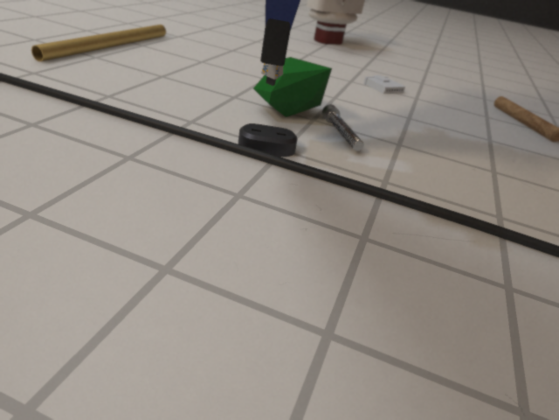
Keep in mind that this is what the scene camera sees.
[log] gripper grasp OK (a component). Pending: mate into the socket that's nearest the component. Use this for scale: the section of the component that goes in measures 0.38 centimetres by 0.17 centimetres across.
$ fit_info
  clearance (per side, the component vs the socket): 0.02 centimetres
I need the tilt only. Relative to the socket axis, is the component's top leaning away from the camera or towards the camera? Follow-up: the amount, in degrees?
Unclear from this view: probably between 26.0° towards and 5.0° away. A closer look or another angle would help.
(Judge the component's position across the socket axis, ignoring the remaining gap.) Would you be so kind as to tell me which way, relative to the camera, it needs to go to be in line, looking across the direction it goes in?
Away from the camera
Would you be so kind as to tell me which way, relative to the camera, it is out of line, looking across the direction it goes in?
Toward the camera
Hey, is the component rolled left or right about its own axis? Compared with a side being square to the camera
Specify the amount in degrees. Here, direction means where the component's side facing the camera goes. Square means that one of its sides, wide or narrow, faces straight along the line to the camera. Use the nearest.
Unclear from this view: somewhere between 46.0° left and 7.0° right. I'd look again from closer, or from another side.
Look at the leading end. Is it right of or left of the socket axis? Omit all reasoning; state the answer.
Right
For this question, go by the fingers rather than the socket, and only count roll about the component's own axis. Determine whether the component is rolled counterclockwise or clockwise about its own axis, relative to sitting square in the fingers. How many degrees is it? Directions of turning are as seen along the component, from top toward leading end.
Unclear from this view: probably between 59.0° clockwise and 5.0° clockwise. A closer look or another angle would help.
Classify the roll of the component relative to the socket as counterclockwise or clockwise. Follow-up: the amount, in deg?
Can't tell exactly from this view: probably between 69.0° clockwise and 16.0° clockwise. A closer look or another angle would help.
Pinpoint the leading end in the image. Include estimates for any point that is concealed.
(270, 83)
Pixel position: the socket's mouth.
(256, 130)
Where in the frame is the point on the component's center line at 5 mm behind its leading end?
(272, 73)
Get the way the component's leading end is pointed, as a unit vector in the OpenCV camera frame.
[-0.16, 0.72, 0.68]
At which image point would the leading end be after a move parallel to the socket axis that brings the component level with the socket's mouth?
(262, 133)
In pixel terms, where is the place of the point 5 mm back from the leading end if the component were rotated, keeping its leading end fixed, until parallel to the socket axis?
(272, 72)
